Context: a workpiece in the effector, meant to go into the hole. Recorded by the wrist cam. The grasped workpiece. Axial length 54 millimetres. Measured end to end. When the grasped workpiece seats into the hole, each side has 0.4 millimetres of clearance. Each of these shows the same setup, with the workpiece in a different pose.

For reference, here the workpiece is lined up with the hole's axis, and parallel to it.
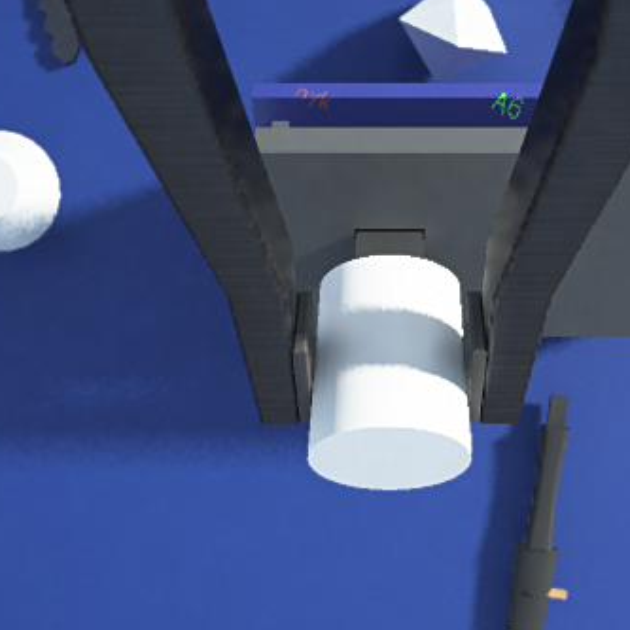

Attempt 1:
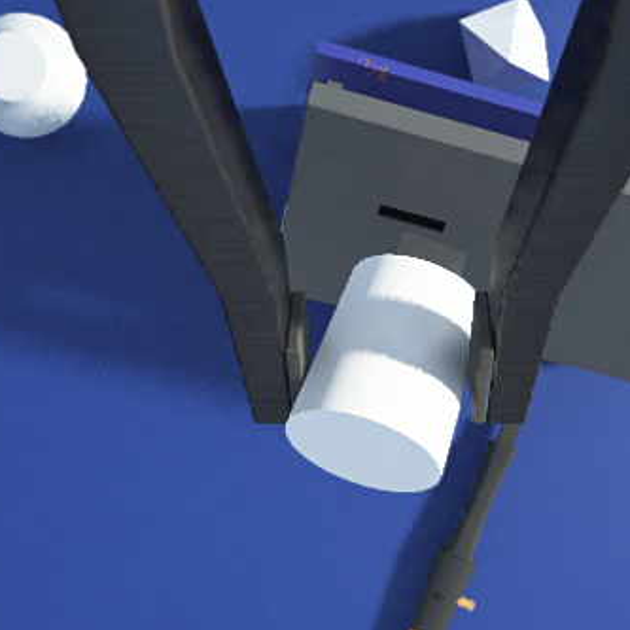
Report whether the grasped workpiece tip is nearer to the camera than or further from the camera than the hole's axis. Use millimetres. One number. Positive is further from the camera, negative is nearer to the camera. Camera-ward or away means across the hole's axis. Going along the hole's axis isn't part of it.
0.7
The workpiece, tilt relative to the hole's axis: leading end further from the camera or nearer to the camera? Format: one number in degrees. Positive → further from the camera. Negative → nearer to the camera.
1
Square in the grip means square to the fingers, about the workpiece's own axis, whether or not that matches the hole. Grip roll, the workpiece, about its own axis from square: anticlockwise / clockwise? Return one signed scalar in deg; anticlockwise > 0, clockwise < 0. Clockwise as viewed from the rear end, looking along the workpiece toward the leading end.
-14
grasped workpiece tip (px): (435, 245)
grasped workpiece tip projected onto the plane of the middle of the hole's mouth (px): (437, 225)
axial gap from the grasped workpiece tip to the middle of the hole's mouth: 6.2 mm

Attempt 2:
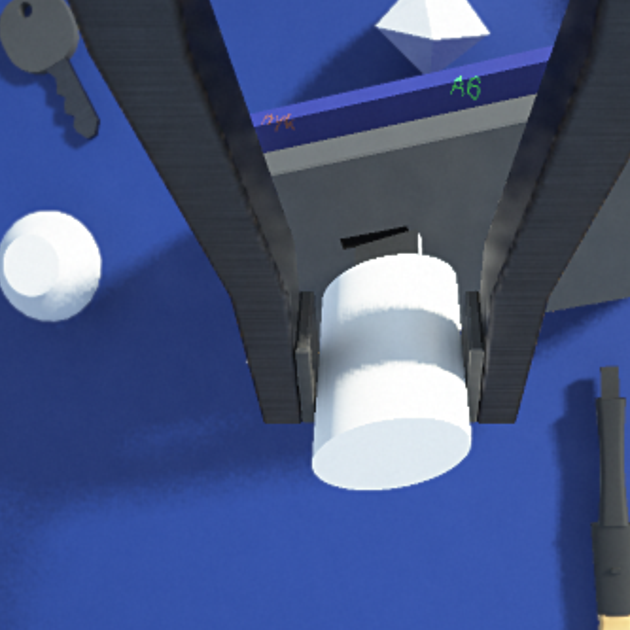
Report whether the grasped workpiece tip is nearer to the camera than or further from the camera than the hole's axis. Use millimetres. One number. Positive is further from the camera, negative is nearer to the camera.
-0.2
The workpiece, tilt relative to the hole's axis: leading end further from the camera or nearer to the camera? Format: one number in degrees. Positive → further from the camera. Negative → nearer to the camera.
2
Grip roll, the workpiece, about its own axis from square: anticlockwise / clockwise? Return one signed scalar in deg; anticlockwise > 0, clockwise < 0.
19
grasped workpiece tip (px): (387, 241)
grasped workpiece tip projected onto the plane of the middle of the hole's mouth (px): (387, 237)
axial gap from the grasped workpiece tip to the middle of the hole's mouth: 1.3 mm

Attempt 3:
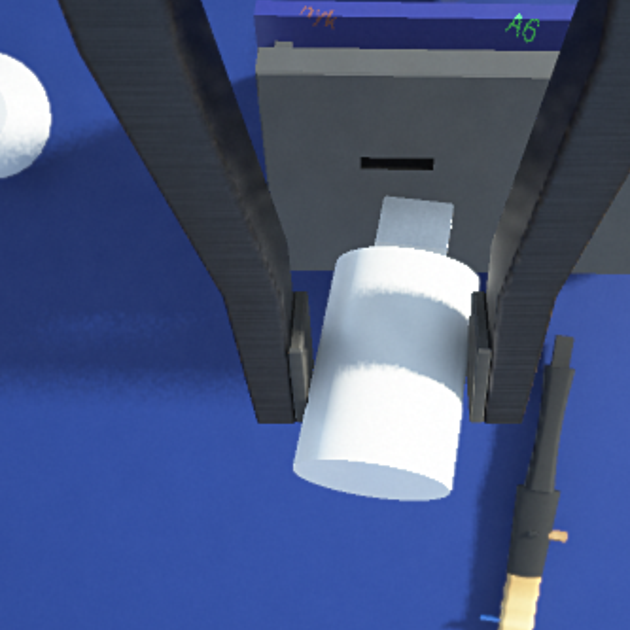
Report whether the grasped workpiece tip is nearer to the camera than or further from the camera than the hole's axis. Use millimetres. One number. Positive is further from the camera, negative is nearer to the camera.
2.8
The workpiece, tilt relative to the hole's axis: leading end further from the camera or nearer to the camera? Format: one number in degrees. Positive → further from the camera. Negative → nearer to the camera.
-13
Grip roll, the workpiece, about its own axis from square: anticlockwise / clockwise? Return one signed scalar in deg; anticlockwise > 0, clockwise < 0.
1
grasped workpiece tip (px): (419, 202)
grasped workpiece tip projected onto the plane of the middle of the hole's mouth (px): (418, 175)
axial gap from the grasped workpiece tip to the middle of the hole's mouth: 7.7 mm

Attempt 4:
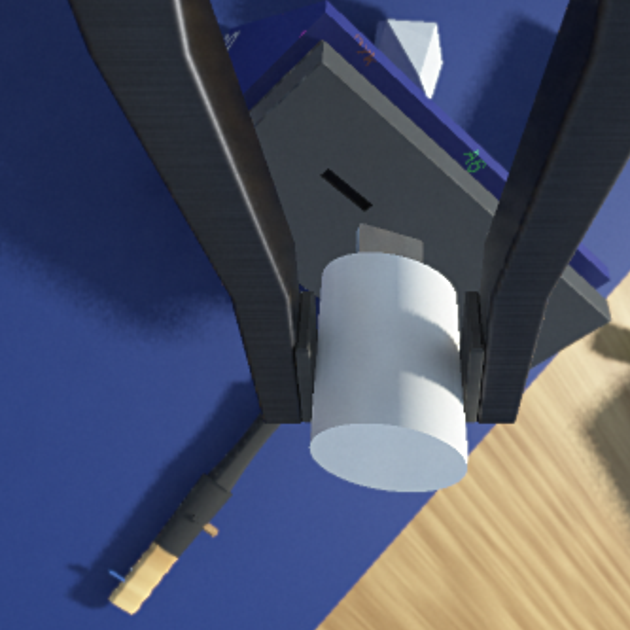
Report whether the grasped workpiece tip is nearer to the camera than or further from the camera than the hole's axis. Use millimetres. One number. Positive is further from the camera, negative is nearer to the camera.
-8.8
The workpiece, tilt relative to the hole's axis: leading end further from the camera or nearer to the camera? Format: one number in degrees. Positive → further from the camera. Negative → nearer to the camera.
0
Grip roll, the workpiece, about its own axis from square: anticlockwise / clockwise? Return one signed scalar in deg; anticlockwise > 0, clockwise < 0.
-20
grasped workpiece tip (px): (389, 235)
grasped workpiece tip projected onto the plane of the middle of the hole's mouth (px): (389, 157)
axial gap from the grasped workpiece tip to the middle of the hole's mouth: 25.6 mm

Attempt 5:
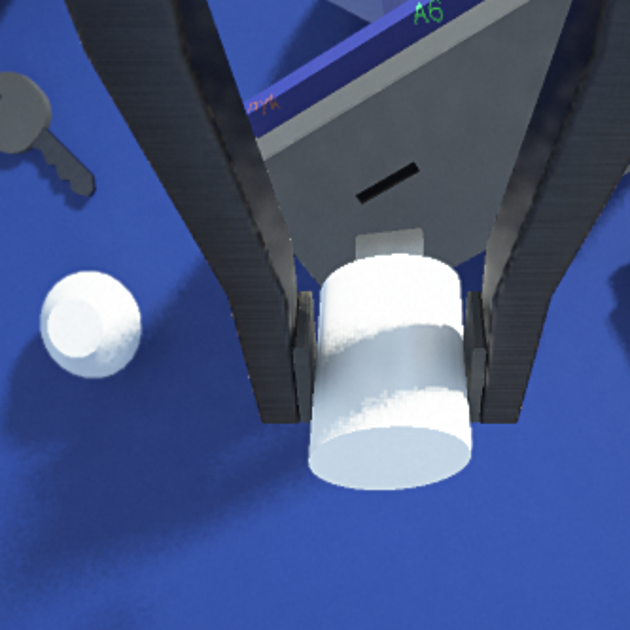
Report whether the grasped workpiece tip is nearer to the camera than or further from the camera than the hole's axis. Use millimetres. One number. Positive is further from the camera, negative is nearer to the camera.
2.7
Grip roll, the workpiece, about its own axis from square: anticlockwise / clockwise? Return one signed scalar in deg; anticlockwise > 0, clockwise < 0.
8
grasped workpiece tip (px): (389, 235)
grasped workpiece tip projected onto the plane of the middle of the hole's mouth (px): (377, 199)
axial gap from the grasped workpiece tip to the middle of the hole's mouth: 12.2 mm
